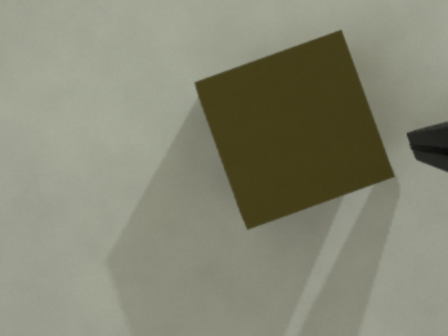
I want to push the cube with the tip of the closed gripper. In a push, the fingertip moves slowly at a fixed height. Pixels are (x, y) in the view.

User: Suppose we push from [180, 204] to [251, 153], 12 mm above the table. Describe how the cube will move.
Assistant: It slides along with almost no turn.
